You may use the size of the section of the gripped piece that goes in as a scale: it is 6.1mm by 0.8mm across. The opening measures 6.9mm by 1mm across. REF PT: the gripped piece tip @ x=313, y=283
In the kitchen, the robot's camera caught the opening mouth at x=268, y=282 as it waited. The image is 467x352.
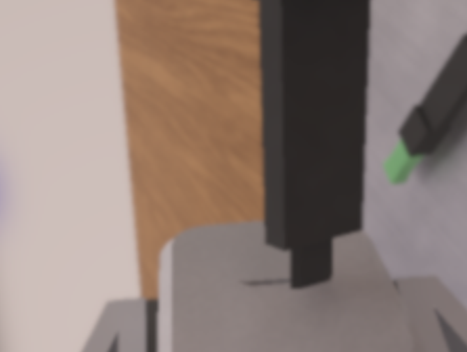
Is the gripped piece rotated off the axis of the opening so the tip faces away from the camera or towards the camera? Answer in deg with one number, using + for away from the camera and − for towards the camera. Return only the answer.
-12
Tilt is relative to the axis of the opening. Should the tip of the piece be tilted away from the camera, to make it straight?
Yes
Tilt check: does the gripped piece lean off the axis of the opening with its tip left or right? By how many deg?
right, 2°
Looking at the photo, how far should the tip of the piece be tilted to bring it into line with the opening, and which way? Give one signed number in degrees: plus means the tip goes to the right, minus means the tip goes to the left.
-2°
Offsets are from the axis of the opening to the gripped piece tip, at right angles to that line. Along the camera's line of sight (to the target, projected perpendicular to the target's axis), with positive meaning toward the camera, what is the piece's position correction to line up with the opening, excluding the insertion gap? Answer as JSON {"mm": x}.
{"mm": -1.1}
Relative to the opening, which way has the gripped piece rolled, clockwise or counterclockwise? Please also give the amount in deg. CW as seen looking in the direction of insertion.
counterclockwise, 29°
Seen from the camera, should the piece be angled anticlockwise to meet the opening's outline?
No
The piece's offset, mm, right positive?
5.1 mm
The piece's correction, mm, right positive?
-5.1 mm
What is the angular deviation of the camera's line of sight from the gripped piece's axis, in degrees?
69°
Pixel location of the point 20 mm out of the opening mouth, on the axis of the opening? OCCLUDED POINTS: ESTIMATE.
x=268, y=113
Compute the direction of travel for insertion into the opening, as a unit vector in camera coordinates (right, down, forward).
[0.11, 0.80, 0.59]
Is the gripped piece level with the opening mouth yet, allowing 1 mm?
yes
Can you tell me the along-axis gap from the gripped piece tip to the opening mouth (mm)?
0.5 mm
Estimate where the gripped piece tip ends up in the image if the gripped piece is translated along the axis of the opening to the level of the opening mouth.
x=313, y=287
